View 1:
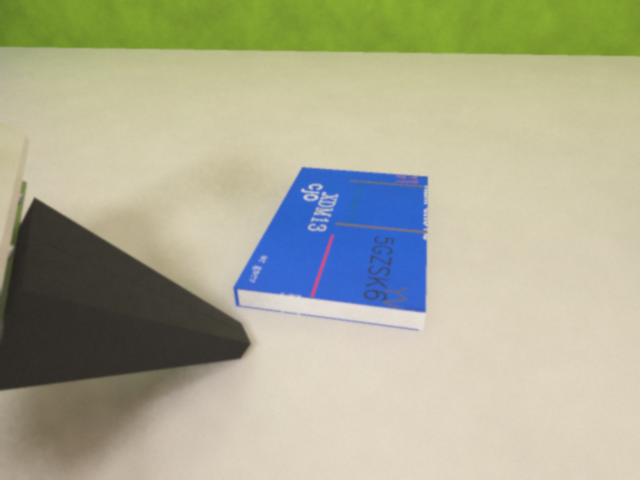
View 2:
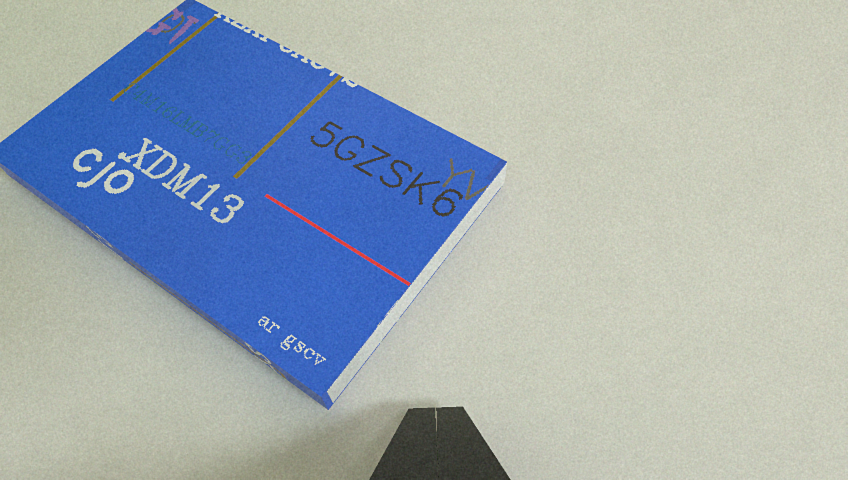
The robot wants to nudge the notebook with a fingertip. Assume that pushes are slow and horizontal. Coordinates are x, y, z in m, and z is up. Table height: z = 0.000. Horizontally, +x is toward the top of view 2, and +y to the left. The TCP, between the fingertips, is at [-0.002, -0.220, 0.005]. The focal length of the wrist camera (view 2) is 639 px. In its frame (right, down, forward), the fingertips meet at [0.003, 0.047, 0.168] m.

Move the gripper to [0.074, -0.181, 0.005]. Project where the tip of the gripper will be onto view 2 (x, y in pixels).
[311, 185]

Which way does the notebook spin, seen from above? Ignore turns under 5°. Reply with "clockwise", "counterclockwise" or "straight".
counterclockwise
